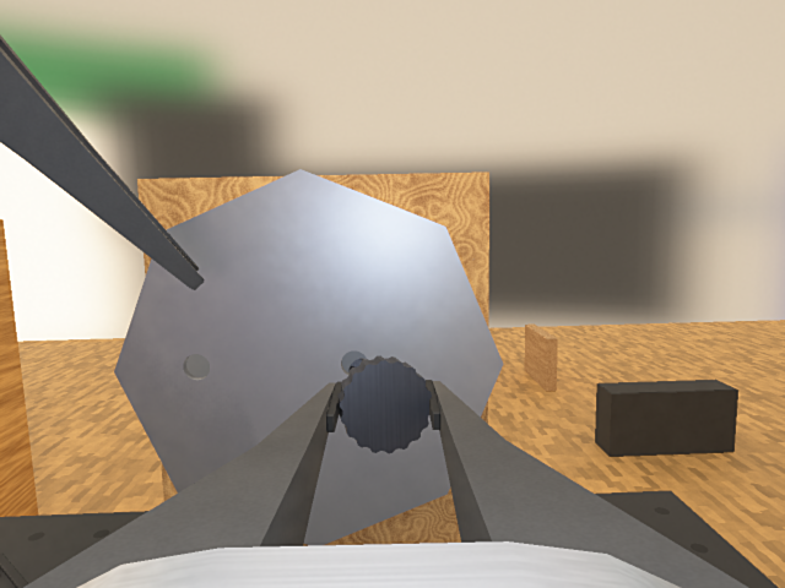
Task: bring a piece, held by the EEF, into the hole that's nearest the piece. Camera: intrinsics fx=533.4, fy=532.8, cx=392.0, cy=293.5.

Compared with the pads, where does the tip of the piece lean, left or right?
left
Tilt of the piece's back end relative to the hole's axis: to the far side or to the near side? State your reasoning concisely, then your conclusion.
Tip at [362, 371]
50 mm back along its center line: [379, 397]
If it were straight, that would be at [354, 414]
The difference has a component of 20.8 px to the near side
At about 2.9 px/mm, that's 20.8 / 2.9 = 7.2 mm
Its back end leans asin(7.2 / 50) = 8° that way, so its tip points to the far side
So: near side
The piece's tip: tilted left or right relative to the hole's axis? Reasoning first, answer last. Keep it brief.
Tip at [362, 371]
50 mm back along its center line: [379, 397]
If it were straight, that would be at [354, 414]
The difference has a component of 21.3 px right
At about 3.02 px/mm, that's 21.3 / 3.02 = 7.1 mm
Its back end leans asin(7.1 / 50) = 8° that way, so its tip points left
So: left
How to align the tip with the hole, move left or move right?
left
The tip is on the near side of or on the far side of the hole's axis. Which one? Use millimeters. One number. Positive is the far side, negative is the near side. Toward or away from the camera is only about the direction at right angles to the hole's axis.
-4.9
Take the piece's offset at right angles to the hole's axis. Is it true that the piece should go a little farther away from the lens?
Yes
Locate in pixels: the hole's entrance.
[354, 363]
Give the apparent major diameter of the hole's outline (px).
27 px
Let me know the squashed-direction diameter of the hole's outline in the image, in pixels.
26 px
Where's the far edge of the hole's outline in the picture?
[351, 376]
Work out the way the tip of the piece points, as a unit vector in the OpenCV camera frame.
[-0.17, -0.02, 0.98]
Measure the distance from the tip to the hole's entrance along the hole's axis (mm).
27.1 mm
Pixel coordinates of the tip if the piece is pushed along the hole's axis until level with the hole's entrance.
[365, 355]
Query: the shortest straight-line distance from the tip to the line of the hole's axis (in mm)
6.4 mm
